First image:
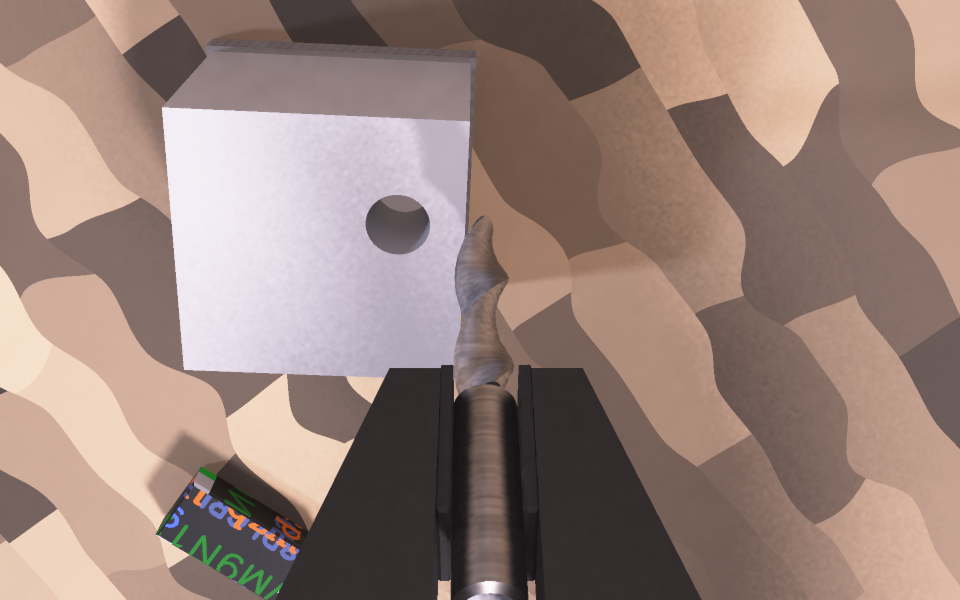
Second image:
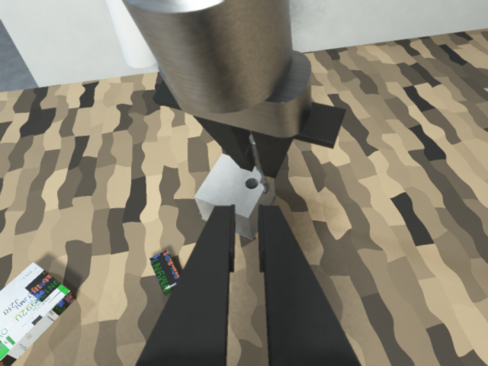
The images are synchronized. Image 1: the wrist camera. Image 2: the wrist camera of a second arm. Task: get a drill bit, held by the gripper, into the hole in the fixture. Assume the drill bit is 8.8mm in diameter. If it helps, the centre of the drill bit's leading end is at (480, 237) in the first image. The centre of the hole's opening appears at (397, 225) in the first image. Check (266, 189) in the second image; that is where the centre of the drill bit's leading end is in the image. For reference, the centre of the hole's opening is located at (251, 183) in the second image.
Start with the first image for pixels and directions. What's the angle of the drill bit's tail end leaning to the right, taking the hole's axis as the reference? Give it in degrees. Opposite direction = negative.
1

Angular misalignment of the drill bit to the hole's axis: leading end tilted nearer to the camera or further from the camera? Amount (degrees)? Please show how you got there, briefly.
Leading end at (480, 237)
50 mm back along its center line: (485, 438)
If it were straight, that would be at (482, 390)
The difference has a component of 50.7 px further from the camera
At about 6.47 px/mm, that's 50.7 / 6.47 = 7.8 mm
Its tail end leans asin(7.8 / 50) = 9° that way, so its leading end points nearer to the camera
Final answer: 9 degrees nearer

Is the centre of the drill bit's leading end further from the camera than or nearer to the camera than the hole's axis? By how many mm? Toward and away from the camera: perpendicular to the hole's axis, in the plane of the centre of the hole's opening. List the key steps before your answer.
The first image: leading end at (480, 237), hole at (397, 225)
The second image: leading end at (266, 189), hole at (251, 183)
Let g be the gap along the axis, d the offset away from the first image's camera, and s the offset to the right in the first image
s ≈ 14.3 mm
In the first image it looks -0.3 mm out along the axis: 0.39 g + 0.92 d - 0.09 s = -0.3
In the second image it looks -6.7 mm out along the axis: 0.56 g - 0.69 d - 0.47 s = -6.7
Solving: g = 0.9 mm, d = 0.7 mm
Final answer: 0.7 mm further
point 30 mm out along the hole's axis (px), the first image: (384, 304)
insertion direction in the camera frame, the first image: [0.00, -0.45, 0.90]
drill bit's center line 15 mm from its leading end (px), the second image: (265, 181)
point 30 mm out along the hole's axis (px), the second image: (248, 161)
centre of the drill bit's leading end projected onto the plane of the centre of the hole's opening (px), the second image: (266, 190)
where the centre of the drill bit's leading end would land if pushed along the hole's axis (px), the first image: (480, 235)
